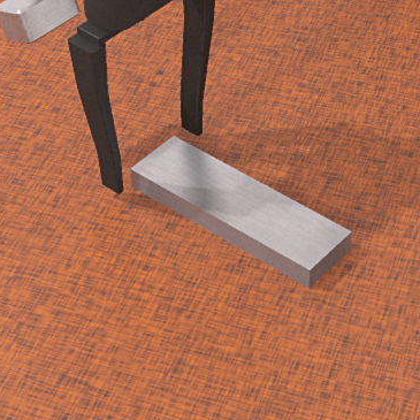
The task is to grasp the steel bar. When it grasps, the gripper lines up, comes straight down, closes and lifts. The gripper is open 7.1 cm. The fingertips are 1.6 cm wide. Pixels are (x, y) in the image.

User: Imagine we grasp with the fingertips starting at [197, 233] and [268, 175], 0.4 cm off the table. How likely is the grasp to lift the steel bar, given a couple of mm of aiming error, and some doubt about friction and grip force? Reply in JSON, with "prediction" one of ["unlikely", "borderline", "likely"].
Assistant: {"prediction": "likely"}
